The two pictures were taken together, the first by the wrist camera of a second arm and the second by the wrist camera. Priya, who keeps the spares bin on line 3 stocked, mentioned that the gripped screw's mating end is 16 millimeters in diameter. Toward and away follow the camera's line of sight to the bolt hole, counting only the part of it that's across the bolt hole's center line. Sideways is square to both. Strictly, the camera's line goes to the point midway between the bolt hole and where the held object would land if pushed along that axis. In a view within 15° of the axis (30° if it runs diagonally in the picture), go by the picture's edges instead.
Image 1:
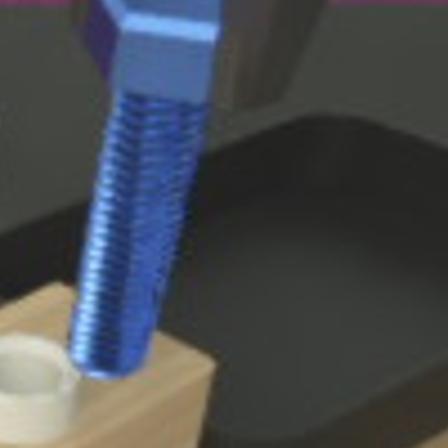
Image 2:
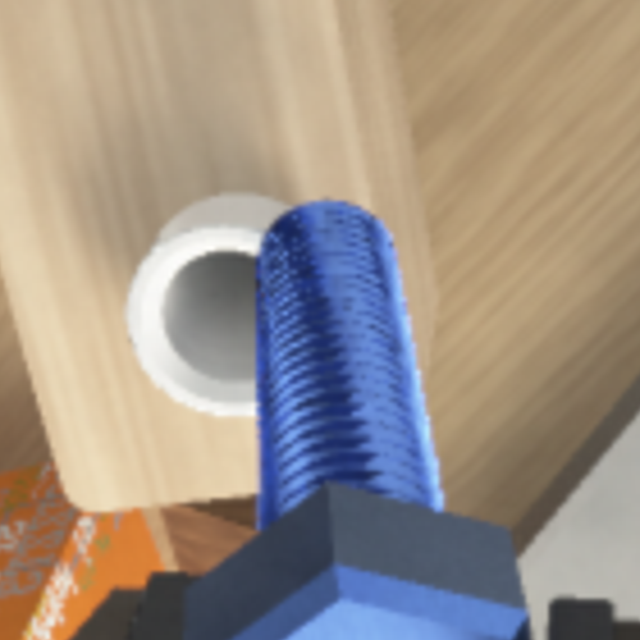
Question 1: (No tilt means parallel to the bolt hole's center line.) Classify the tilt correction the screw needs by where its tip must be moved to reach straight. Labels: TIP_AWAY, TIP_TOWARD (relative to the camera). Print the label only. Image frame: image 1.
TIP_TOWARD
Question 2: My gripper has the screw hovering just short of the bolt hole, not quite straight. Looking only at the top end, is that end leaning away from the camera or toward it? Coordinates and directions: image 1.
Toward the camera.
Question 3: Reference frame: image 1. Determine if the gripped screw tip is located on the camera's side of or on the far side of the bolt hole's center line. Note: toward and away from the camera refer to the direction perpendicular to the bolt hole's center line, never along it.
camera's side
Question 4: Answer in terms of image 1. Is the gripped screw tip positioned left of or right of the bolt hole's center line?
right
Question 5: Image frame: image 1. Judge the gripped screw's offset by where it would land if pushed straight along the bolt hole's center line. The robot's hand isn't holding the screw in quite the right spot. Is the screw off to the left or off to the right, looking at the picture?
It's off to the right.
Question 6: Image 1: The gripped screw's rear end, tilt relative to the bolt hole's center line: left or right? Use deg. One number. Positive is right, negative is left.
2.5
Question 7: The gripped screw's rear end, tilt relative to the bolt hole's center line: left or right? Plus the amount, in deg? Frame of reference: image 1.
right, 2.5°
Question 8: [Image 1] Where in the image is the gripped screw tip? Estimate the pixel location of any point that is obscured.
[104, 354]
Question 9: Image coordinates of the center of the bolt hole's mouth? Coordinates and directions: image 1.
[20, 366]
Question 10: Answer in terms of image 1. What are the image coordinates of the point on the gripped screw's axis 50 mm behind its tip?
[152, 140]
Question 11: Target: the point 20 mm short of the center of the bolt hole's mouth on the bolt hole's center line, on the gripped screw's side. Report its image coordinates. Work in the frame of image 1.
[29, 282]
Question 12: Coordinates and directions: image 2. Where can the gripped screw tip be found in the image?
[325, 260]
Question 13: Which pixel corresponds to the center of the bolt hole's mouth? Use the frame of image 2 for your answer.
[228, 323]
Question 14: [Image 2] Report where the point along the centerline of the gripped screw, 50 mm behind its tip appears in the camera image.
[351, 514]
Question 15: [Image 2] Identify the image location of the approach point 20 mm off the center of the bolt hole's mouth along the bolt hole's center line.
[197, 396]
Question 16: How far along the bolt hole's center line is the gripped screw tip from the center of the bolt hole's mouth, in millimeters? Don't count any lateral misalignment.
6.3 mm
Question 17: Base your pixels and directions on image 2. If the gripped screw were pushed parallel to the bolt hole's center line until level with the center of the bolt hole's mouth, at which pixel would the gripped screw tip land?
[331, 241]
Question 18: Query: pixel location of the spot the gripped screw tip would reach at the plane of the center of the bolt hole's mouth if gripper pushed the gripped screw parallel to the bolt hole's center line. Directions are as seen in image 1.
[101, 379]
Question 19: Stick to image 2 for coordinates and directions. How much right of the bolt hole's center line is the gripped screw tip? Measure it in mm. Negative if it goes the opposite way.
7.7
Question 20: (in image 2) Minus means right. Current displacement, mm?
-7.7 mm
